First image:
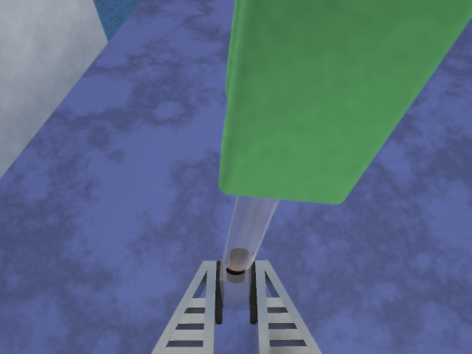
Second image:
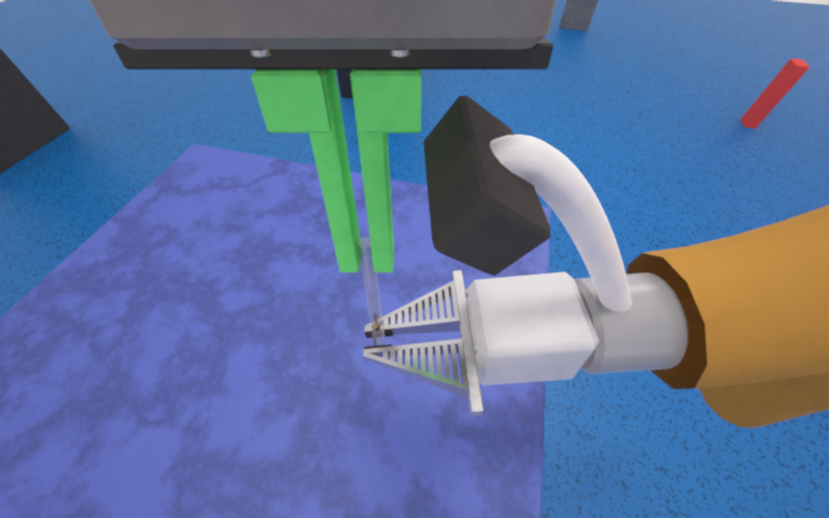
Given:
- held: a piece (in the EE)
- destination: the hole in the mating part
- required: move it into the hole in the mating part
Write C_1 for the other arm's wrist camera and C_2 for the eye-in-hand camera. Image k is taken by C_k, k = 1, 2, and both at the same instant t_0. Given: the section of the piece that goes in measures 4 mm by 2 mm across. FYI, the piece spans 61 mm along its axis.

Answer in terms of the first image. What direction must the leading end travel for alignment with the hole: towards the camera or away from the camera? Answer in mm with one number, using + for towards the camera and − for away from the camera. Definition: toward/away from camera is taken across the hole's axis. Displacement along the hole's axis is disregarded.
+0.1
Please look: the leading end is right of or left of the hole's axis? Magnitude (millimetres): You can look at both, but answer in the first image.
0.0 mm
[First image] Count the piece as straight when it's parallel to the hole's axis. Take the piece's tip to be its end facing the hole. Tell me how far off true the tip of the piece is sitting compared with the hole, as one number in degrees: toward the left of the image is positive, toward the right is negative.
7°
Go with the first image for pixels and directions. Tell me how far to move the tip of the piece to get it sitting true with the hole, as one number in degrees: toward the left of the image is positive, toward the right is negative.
-7°
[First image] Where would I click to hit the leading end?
[235, 266]
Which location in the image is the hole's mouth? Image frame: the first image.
[235, 269]
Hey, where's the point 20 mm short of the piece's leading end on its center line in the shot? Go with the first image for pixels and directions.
[247, 229]
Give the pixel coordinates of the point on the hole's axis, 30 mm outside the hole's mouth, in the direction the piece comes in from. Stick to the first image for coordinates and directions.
[234, 208]
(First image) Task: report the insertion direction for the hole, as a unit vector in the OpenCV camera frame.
[0.01, 0.56, 0.83]
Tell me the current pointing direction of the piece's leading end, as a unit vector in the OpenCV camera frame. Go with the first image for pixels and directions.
[-0.12, 0.56, 0.82]
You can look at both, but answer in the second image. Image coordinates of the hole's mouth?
[377, 326]
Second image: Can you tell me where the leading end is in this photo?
[376, 325]
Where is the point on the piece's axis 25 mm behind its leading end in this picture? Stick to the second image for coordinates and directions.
[372, 296]
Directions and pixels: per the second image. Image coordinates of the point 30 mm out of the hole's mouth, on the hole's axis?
[372, 297]
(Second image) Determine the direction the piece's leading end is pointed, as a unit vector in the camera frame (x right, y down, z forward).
[0.00, 0.71, 0.70]
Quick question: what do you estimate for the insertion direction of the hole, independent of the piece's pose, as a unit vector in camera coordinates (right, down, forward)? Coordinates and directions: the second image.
[-0.01, 0.62, 0.78]
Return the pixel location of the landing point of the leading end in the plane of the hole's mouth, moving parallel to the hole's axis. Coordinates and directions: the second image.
[377, 326]
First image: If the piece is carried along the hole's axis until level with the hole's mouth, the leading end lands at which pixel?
[235, 269]
